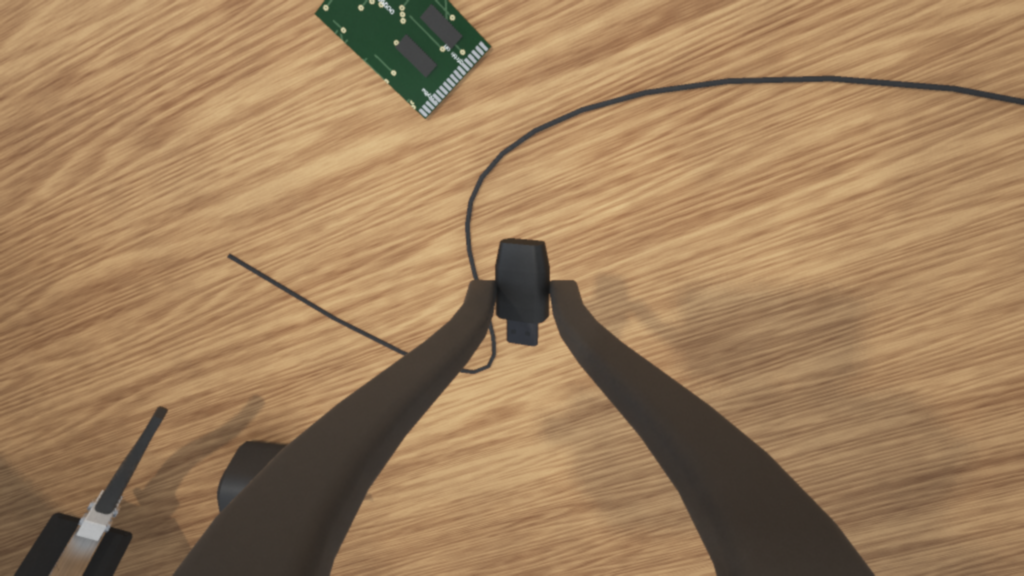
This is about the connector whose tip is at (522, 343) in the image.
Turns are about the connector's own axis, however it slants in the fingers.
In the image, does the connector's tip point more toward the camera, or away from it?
away

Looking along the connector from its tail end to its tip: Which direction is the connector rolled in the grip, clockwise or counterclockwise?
clockwise
